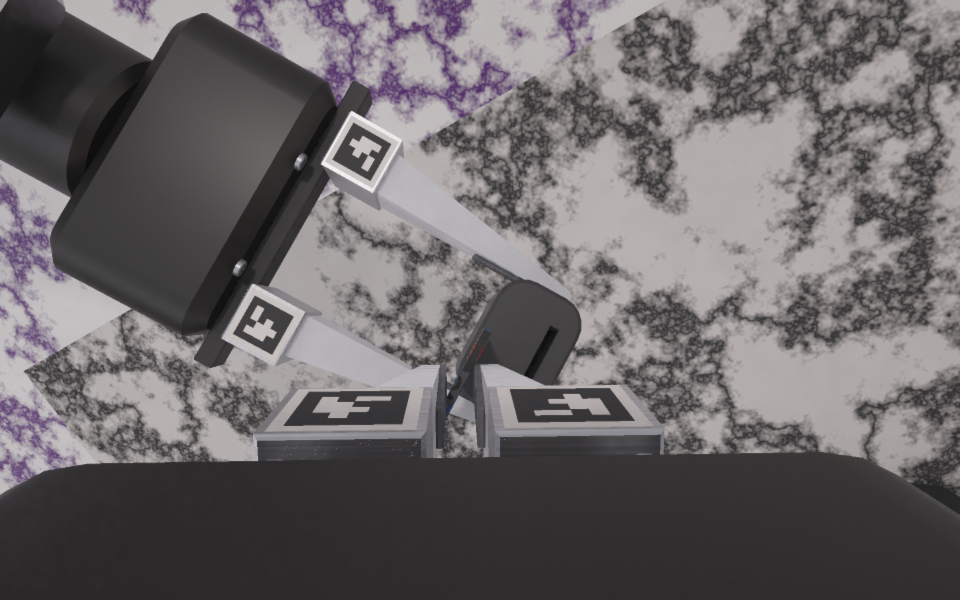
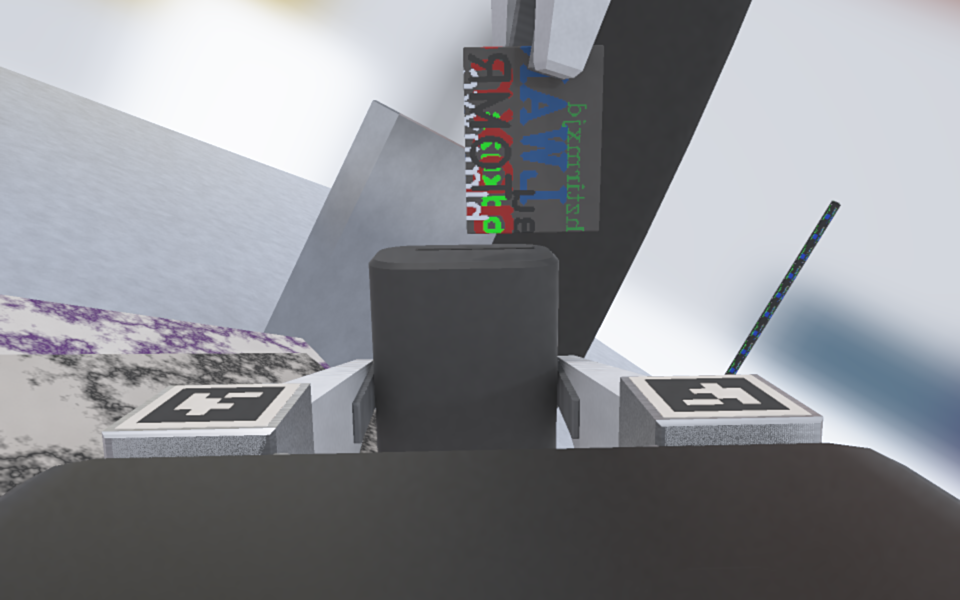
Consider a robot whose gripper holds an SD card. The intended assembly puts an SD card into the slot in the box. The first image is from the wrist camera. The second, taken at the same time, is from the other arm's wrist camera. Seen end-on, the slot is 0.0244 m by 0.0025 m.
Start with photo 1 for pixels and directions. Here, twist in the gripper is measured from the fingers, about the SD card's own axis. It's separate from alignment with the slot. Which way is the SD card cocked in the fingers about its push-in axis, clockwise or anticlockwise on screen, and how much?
clockwise, 29°

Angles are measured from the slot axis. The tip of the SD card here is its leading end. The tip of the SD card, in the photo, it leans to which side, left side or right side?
right

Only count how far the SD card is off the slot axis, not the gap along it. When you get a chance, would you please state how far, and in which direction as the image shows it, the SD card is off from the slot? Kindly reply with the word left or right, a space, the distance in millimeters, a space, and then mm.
left 18.8 mm

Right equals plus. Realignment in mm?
18.8 mm

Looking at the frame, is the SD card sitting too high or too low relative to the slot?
Too low
